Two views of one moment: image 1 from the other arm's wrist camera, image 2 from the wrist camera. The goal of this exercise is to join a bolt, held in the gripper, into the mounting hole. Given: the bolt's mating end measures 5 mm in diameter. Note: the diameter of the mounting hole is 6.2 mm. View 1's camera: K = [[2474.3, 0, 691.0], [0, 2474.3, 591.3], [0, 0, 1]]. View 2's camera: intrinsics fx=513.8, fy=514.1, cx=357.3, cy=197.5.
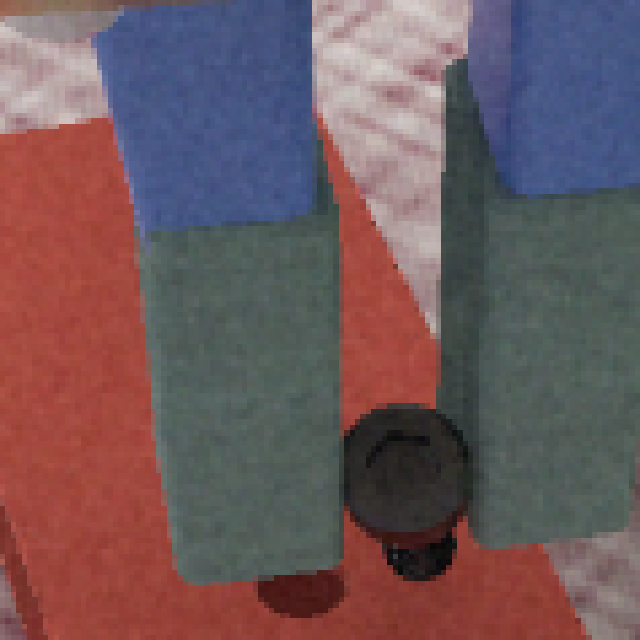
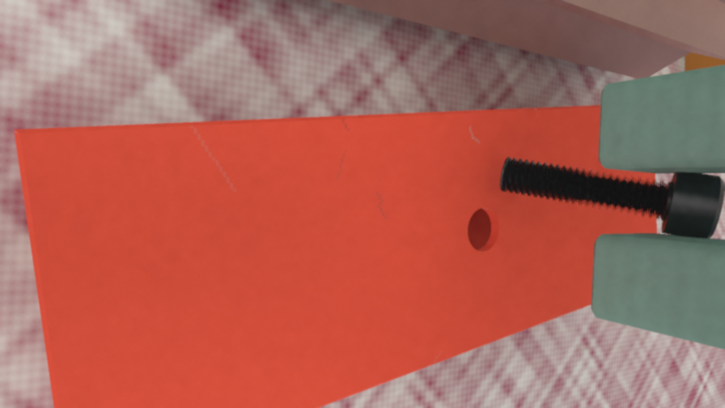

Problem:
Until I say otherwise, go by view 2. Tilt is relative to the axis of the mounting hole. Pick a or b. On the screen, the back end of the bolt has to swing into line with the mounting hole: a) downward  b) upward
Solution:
b
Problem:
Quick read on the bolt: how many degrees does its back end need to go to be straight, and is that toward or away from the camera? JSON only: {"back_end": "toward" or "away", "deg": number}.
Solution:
{"back_end": "toward", "deg": 31.3}
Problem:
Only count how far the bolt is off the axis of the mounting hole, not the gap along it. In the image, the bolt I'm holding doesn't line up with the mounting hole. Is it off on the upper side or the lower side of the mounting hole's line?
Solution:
upper
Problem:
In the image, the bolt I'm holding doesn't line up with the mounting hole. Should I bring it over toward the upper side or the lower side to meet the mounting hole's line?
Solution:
lower
